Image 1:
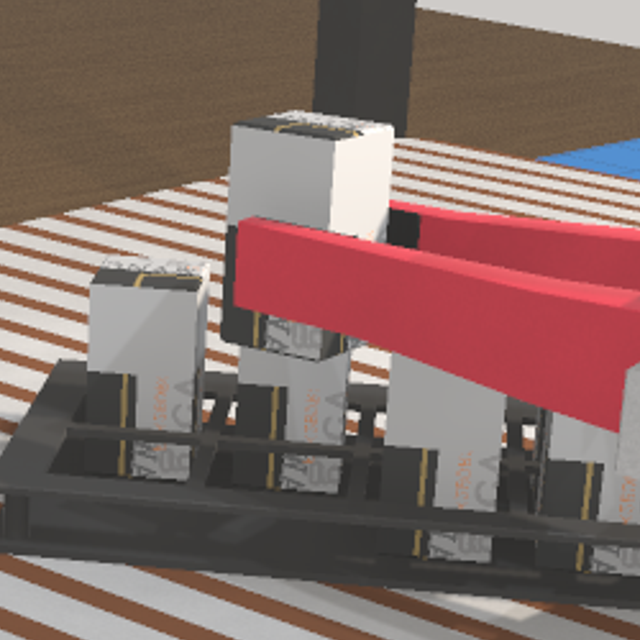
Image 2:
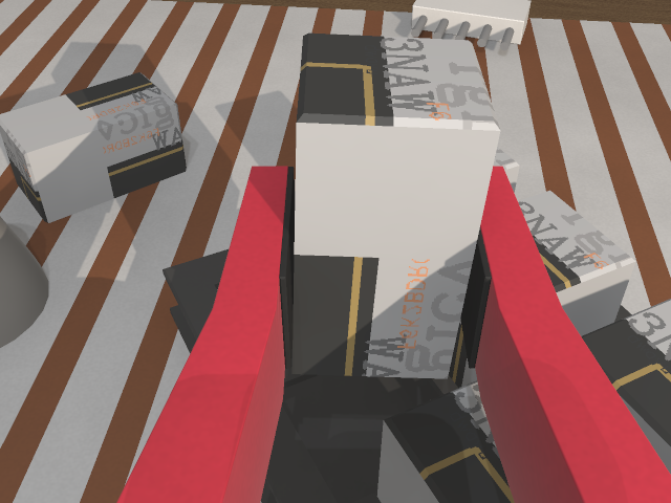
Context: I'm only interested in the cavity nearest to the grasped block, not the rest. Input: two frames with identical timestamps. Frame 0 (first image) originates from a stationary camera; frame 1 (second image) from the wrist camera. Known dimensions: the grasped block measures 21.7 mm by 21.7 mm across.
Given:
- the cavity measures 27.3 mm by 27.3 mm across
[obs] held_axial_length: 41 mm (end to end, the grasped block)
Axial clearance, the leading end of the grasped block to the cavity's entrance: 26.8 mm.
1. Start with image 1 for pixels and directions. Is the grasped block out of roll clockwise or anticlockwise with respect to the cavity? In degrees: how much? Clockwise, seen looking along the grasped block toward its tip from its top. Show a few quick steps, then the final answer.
Across its tip, its midline runs from [253, 333] to [345, 352]
Matched to the cavity, that would run from [245, 338] to [352, 346]
So it's rolled about 27° clockwise
Answer: Clockwise, 27°
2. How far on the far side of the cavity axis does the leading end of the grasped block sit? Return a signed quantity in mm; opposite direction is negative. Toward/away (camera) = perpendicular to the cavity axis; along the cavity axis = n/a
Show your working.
Image 1: tip at [299, 342], cavity at [280, 468]
Image 2: tip at [367, 324], cavity at [373, 414]
Let g be the gap along the axis, d the offset away from image 1's camera, and s the offset to the right in image 1
s ≈ 2.1 mm
In image 1 it looks 23.9 mm out along the axis: 0.94 g + 0.34 d = 23.9
In image 2 it looks -1.8 mm across the axis (right is positive): 0.81 d + 0.58 s = -1.8
Solving: g = 26.8 mm, d = -3.7 mm
Answer: -3.7
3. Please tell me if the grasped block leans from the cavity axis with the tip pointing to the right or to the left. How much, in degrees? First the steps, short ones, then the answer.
Tip at [299, 342]
30 mm back along its center line: [310, 184]
If it were straight, that would be at [309, 185]
The difference has a component of 0.5 px to the right
At about 5.45 px/mm, that's 0.5 / 5.45 = 0.1 mm
Its top leans asin(0.1 / 30) = 0° that way
Answer: 0°
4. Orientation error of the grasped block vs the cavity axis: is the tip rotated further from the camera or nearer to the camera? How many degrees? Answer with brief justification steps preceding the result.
If it were straight, the grasped block would be seen about 73° from end-on
It's seen about 76° from end-on
Its top leans 76 - 73 = 3° further from the camera, so its tip points nearer to the camera
Answer: Nearer, 3°
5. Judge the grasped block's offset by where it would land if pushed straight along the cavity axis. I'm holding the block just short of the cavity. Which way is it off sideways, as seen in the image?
Right.
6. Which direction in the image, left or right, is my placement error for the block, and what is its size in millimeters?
Right, 2.1 mm
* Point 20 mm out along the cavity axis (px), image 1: [286, 370]
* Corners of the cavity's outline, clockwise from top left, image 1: [217, 440], [354, 451], [346, 499], [202, 486]
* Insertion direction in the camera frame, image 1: [-0.05, 0.94, 0.35]
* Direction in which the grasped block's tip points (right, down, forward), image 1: [-0.05, 0.95, 0.31]
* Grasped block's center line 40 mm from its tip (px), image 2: [392, 83]
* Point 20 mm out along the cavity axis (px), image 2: [378, 337]
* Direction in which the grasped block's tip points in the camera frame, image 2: [-0.05, 0.77, 0.64]
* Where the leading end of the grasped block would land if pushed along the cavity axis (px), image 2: [361, 431]
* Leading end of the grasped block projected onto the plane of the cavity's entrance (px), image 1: [290, 476]
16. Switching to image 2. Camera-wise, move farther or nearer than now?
Farther
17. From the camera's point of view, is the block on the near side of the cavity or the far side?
The near side.
